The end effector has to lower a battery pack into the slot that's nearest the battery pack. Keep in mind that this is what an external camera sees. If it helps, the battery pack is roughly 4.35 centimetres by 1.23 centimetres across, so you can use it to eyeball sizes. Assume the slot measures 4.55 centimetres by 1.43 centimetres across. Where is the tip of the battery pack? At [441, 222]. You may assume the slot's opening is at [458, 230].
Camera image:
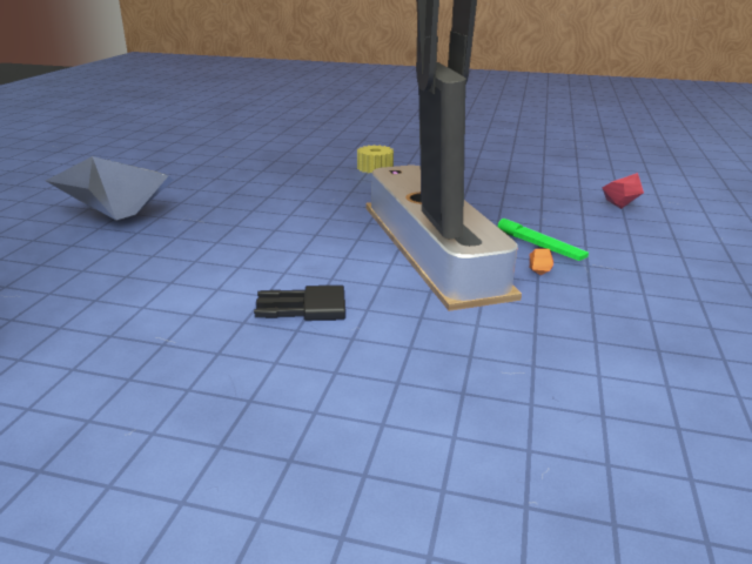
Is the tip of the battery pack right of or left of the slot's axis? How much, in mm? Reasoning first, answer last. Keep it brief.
Leading end at [441, 222], slot at [458, 230]
Gap along the axis ≈ 5.5 mm
Pushed straight in, it lands at [440, 230]
Its miss has a component of 17.1 px left
Scale that way ≈ 1.7 px/mm
Offset = 17.1 / 1.7 = 10.1 mm
So: 10.1 mm left

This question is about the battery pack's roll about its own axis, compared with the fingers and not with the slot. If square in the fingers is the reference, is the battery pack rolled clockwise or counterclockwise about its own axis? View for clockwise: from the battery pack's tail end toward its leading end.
counterclockwise

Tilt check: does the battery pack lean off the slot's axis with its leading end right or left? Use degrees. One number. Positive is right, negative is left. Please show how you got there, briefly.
Leading end at [441, 222]
50 mm back along its center line: [441, 140]
If it were straight, that would be at [447, 137]
The difference has a component of 5.8 px left
At about 1.84 px/mm, that's 5.8 / 1.84 = 3.2 mm
Its tail end leans asin(3.2 / 50) = 4° that way, so its leading end points right
So: 4

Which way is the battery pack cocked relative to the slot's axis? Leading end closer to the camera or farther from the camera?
farther

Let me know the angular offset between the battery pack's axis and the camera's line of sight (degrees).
63

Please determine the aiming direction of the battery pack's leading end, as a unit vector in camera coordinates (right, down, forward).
[0.07, 0.84, 0.54]

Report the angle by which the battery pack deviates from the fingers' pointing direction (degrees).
7
